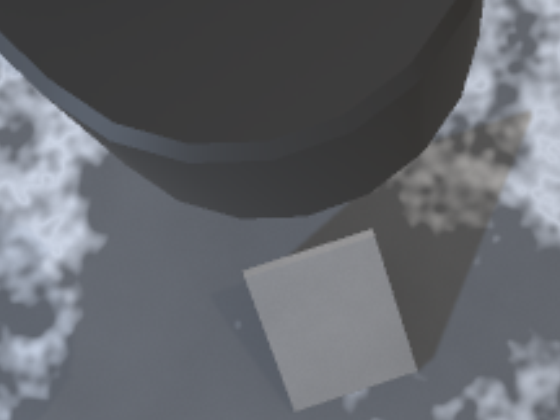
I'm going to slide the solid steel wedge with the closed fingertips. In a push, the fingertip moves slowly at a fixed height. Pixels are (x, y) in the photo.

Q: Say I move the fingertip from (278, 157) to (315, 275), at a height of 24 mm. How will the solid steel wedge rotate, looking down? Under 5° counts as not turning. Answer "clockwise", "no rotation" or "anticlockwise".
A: no rotation
